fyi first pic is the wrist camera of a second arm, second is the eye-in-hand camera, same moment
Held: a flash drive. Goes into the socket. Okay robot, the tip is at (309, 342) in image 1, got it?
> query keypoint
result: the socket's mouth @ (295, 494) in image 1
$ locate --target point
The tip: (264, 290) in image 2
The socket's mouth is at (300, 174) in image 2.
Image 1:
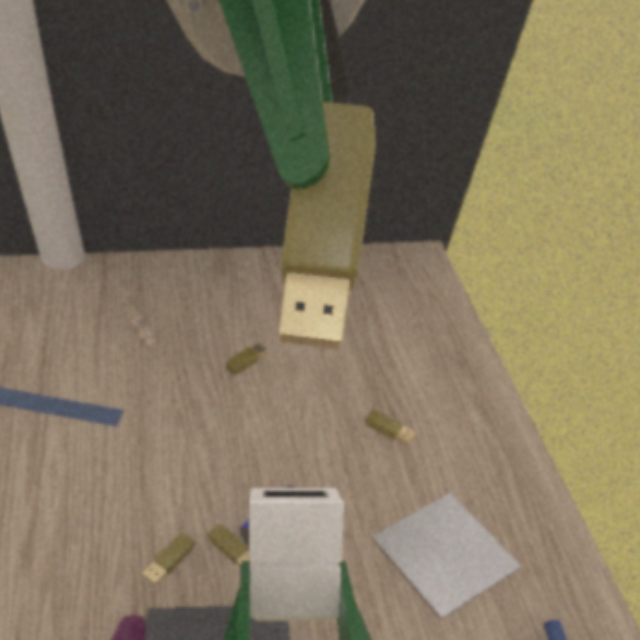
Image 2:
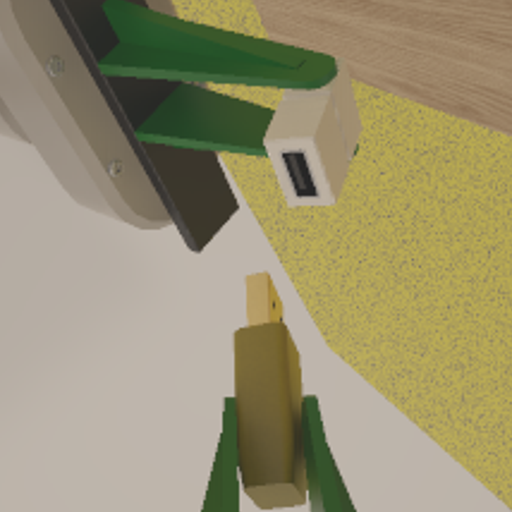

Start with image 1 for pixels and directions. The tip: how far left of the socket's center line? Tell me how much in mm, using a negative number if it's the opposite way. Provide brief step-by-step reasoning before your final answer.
Tip at (309, 342), socket at (295, 494)
Gap along the axis ≈ 29.9 mm
Pushed straight in, it lands at (305, 493)
Its miss has a component of 10.1 px right
Scale that way ≈ 4.79 px/mm
Offset = 10.1 / 4.79 = 2.1 mm
=> -2.1
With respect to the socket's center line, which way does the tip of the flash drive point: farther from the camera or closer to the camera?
closer
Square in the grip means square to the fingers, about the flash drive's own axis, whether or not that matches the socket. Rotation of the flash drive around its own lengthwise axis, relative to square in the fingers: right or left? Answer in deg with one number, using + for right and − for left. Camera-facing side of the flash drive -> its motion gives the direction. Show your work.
Across its tip, its midline runs from (278, 338) to (340, 346)
Square in the fingers, that would run from (280, 341) to (340, 342)
So it's rolled about 17° right
=> 17
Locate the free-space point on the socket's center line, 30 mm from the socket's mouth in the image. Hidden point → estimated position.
(298, 342)
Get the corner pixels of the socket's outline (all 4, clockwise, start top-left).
(265, 491), (323, 491), (326, 497), (265, 497)
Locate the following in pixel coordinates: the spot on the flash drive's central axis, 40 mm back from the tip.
(337, 132)
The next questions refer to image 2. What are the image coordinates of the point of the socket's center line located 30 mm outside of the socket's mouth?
(258, 283)
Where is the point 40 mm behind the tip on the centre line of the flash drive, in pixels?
(274, 484)
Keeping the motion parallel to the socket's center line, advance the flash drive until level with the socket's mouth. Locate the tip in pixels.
(305, 182)
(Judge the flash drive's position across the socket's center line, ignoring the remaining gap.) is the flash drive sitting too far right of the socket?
yes
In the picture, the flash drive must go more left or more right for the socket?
More left
